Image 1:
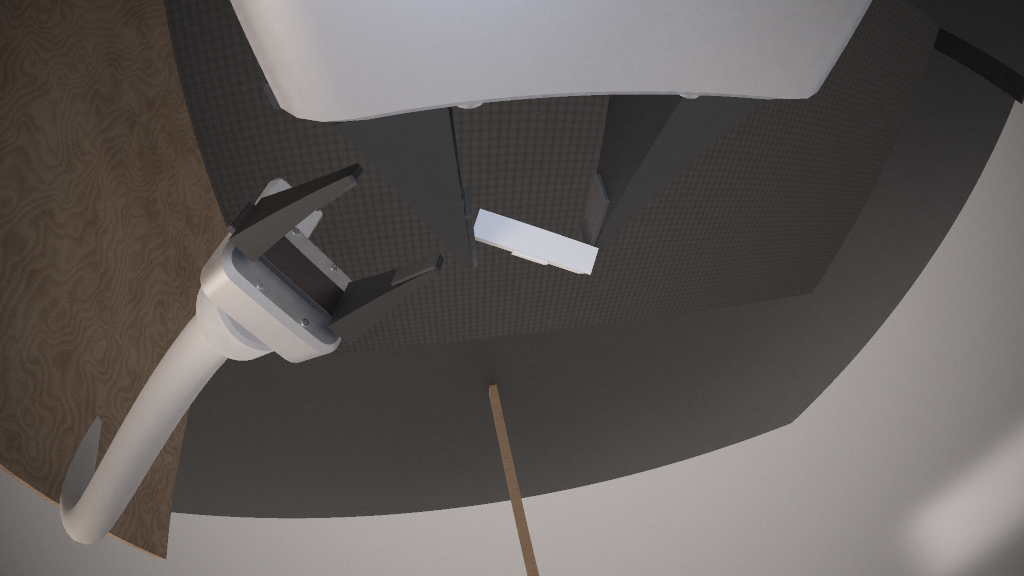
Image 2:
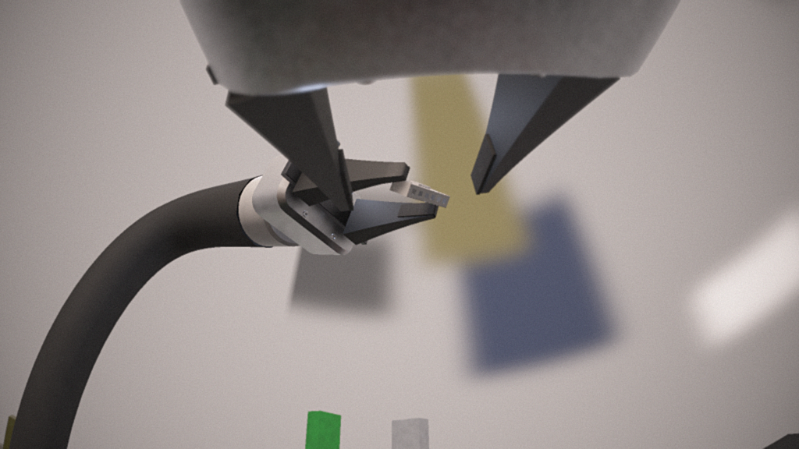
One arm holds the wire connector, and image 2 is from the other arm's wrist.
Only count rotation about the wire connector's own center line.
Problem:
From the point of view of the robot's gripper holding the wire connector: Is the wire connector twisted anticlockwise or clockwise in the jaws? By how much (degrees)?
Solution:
25° clockwise
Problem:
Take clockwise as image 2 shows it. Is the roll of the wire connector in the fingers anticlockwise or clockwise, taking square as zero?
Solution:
Anticlockwise
